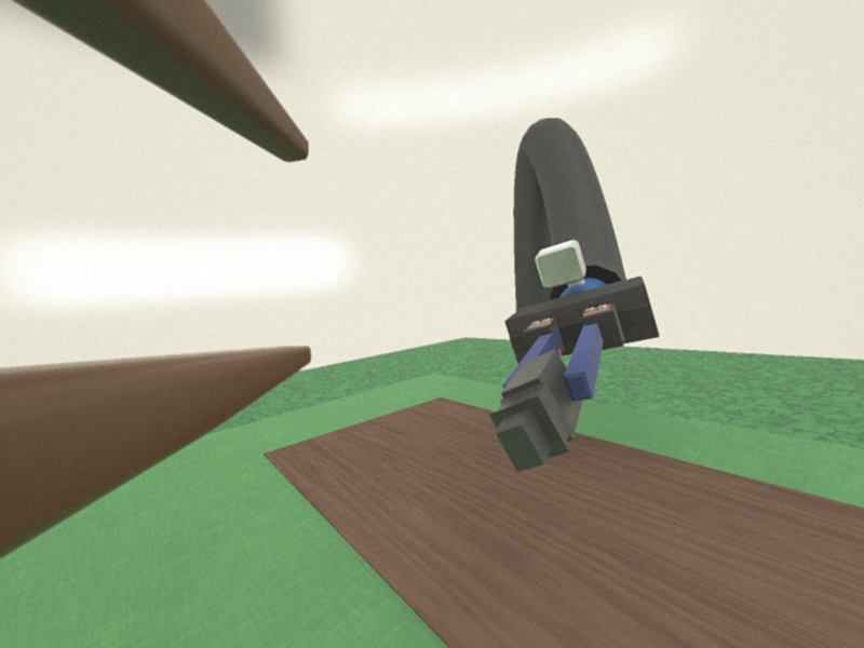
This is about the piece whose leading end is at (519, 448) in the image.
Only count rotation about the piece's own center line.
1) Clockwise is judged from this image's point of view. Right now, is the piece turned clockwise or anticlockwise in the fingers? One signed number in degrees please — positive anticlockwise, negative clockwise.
+13
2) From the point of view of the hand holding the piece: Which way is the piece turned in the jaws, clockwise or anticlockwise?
Clockwise
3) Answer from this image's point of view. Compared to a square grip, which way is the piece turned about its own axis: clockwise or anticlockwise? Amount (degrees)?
13° anticlockwise
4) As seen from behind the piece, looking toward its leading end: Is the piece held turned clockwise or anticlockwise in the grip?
Clockwise
